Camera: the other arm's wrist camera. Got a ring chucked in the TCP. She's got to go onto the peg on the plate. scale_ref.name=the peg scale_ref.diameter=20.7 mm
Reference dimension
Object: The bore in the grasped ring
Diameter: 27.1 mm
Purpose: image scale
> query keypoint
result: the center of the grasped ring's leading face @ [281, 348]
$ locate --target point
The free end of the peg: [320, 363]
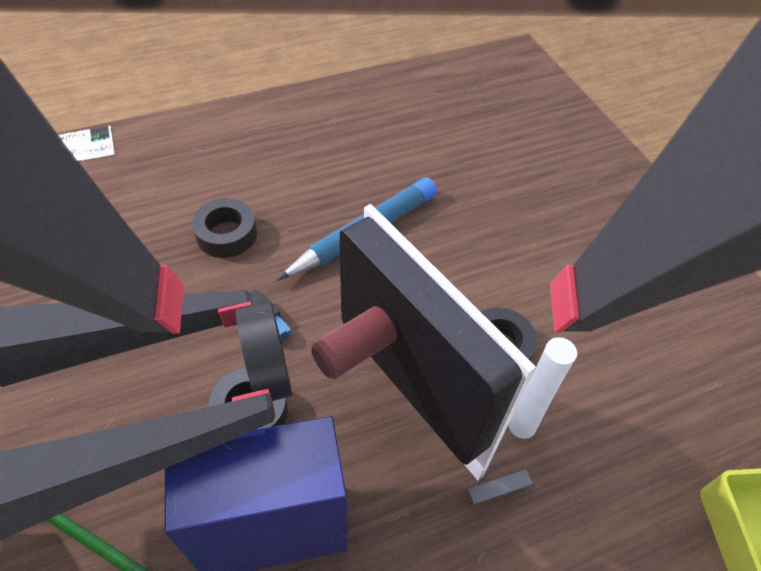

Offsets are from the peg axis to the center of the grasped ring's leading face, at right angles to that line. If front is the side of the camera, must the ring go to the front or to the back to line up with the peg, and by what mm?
To the back, 6 mm.
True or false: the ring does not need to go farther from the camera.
False
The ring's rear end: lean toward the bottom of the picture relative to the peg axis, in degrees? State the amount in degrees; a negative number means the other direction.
-18
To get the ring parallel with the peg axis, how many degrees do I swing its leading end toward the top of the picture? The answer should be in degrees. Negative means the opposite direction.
+18
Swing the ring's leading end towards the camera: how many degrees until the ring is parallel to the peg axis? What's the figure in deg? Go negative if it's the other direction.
-13
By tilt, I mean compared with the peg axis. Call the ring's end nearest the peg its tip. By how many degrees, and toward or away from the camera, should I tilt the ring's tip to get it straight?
13 degrees, away from the camera.
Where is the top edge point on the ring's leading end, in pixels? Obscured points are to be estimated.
[271, 300]
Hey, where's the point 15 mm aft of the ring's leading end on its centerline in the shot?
[250, 355]
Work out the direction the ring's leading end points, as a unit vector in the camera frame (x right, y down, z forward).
[0.96, -0.22, 0.16]
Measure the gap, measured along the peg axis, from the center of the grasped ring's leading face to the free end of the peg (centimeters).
1.4 cm
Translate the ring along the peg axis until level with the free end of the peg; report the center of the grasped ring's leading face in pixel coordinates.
[306, 333]
